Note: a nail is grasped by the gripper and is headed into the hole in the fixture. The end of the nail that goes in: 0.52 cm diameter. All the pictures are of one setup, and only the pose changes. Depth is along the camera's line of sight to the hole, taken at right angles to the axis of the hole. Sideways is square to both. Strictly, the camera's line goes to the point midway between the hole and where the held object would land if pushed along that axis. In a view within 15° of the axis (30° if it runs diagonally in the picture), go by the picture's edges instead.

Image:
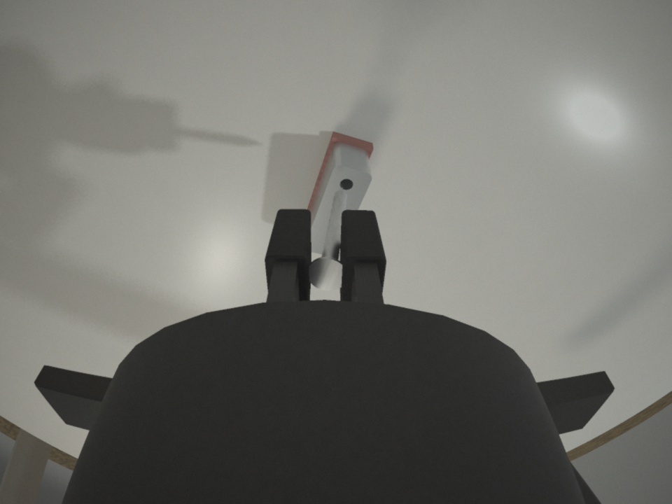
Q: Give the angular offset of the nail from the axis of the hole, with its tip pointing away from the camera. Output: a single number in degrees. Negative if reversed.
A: 10.2
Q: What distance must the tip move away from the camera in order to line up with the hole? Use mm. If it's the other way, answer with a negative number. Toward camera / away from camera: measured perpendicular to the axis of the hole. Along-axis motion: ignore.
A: 3
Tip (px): (341, 188)

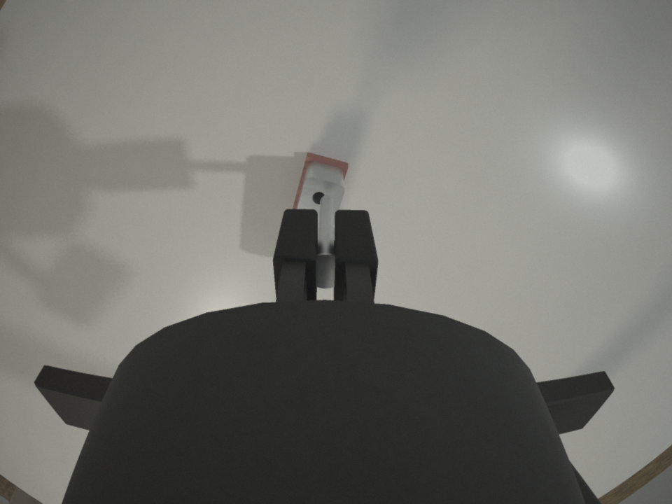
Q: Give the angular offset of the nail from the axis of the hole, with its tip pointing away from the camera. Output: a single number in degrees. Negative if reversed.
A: 1.7
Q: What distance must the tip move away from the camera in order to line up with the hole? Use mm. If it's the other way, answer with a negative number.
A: 3
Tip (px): (326, 194)

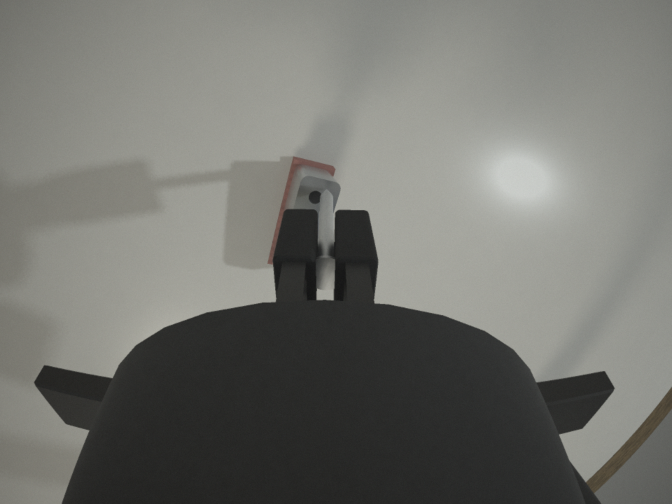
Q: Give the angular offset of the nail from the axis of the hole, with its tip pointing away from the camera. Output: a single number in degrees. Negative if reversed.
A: -0.1
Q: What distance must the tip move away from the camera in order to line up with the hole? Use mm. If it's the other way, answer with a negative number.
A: 1
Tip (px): (326, 190)

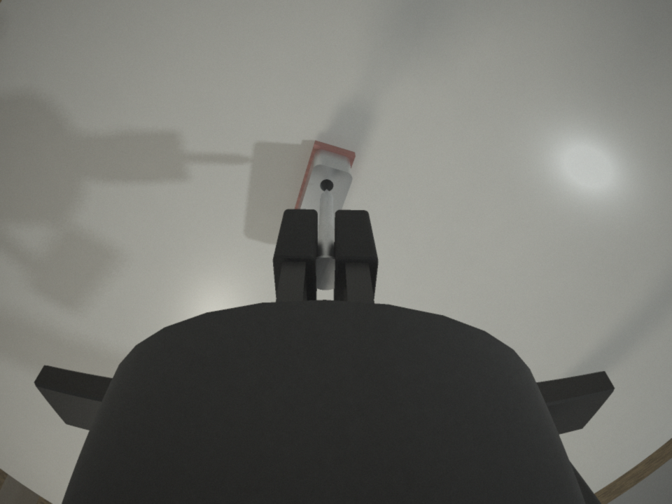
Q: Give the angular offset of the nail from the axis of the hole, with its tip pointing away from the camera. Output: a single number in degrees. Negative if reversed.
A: 0.0
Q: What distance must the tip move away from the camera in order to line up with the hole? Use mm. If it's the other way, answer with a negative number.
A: 0
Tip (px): (326, 190)

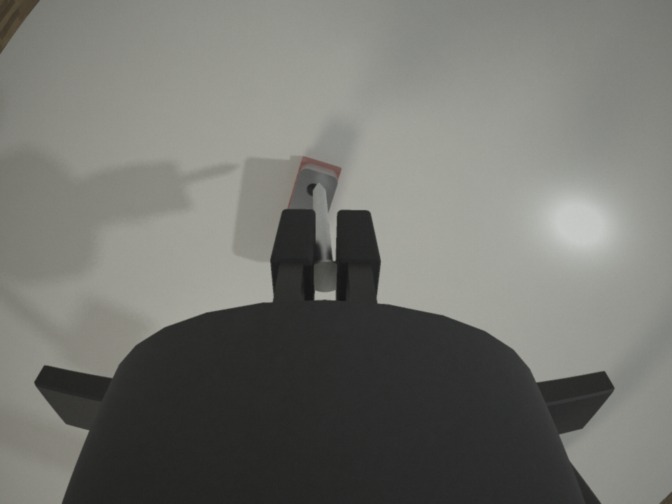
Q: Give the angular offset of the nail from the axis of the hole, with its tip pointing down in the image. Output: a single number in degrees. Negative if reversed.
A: -16.6
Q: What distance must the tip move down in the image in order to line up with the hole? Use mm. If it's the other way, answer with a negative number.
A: 5
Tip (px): (318, 183)

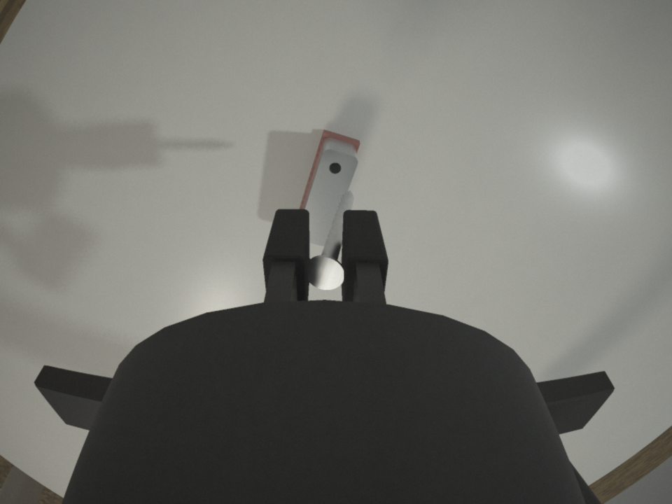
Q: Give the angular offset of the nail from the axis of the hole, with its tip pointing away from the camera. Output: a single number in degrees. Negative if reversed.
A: 1.1
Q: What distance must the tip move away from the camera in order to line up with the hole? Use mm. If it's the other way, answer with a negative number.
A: -1
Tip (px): (350, 191)

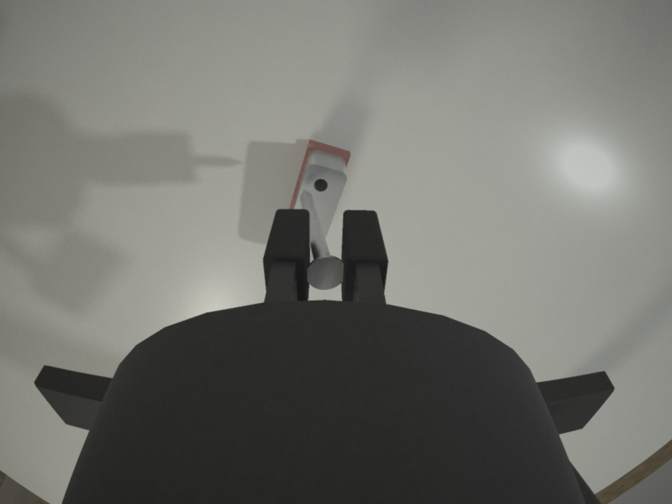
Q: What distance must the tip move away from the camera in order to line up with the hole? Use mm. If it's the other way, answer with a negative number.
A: -2
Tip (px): (304, 190)

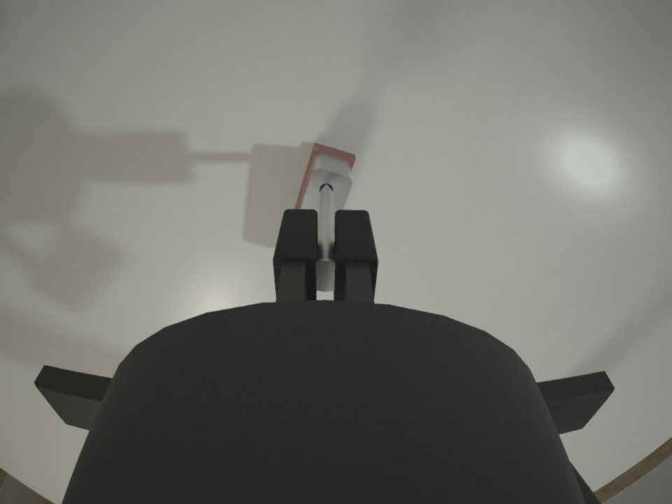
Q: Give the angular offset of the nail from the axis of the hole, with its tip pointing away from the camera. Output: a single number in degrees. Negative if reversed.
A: -2.4
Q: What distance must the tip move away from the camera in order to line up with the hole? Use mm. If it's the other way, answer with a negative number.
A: 3
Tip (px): (326, 185)
